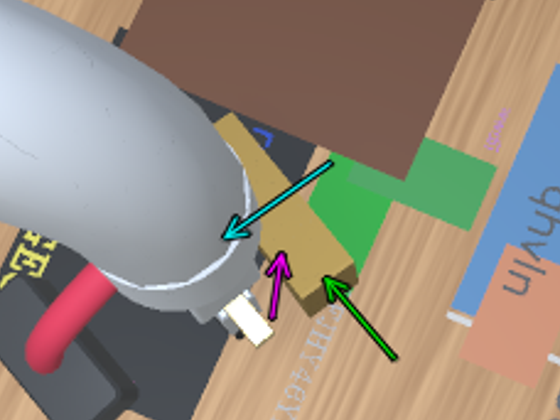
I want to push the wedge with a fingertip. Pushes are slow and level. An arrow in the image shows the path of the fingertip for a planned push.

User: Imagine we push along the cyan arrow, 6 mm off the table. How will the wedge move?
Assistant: It slides, and turns counterclockwise by about 50° (seen from above).
